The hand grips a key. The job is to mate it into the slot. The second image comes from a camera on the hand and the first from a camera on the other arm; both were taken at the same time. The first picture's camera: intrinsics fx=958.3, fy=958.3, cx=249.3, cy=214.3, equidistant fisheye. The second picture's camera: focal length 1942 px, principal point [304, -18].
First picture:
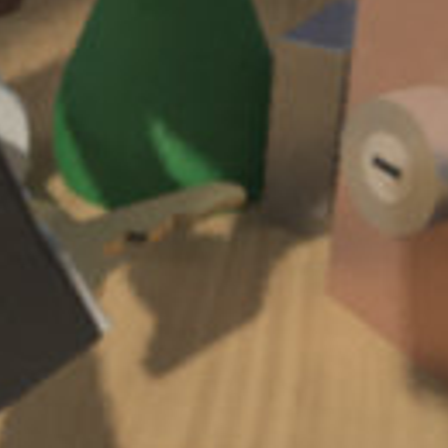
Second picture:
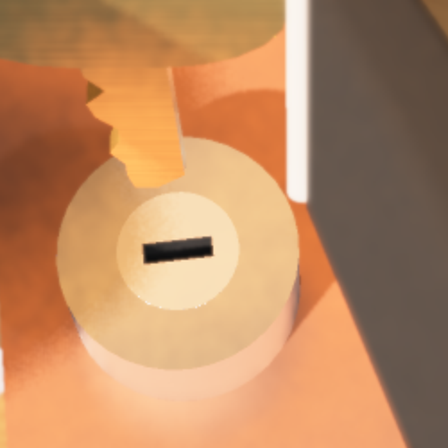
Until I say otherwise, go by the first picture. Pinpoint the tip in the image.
[240, 194]
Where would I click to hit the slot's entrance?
[386, 167]
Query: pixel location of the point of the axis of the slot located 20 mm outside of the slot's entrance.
[302, 192]
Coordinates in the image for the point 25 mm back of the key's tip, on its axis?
[103, 235]
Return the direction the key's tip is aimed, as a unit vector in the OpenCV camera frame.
[0.81, -0.26, 0.52]
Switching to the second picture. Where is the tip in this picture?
[147, 176]
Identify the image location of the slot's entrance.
[177, 250]
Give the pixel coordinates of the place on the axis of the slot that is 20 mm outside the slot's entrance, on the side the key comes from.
[165, 188]
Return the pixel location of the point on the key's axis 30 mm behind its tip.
[117, 37]
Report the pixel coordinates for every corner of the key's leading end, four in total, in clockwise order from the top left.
[135, 166], [159, 166], [158, 187], [135, 187]
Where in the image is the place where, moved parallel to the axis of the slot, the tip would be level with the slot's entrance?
[171, 284]
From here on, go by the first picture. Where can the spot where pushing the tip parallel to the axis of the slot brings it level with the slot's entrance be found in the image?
[393, 151]
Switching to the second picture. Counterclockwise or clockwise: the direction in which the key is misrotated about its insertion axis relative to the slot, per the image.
clockwise
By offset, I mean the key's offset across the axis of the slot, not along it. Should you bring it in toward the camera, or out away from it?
Out away from it
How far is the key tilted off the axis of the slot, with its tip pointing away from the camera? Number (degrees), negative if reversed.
-1
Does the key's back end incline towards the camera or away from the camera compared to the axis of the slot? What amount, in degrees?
Away, 1°
